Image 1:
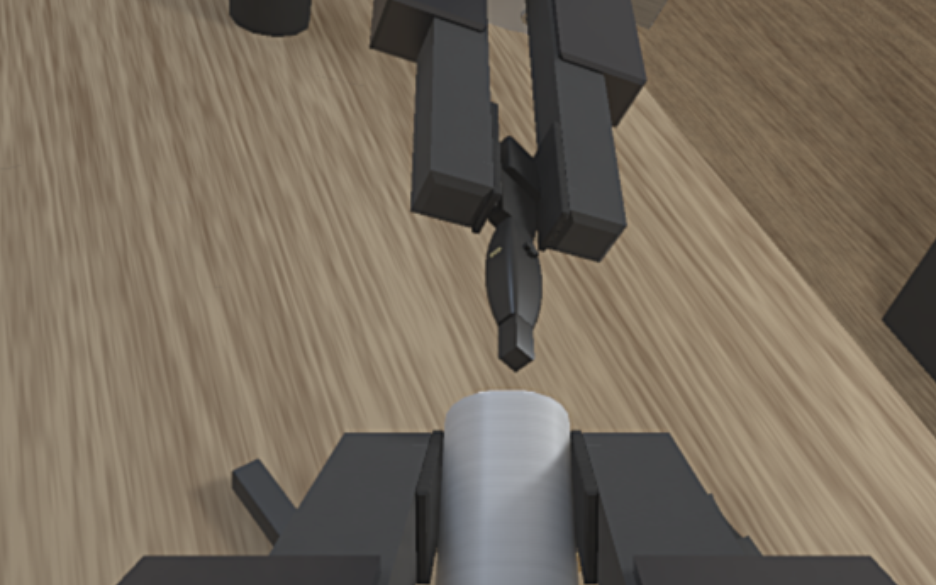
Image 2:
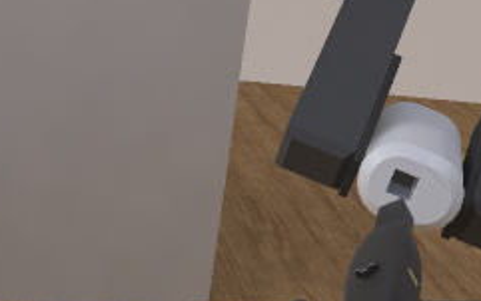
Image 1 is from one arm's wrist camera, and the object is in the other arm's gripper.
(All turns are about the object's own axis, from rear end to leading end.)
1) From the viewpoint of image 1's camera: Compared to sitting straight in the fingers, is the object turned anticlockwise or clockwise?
clockwise
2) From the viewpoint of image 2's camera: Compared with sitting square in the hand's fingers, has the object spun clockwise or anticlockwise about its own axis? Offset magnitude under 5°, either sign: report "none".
anticlockwise
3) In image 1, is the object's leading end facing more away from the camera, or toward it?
toward
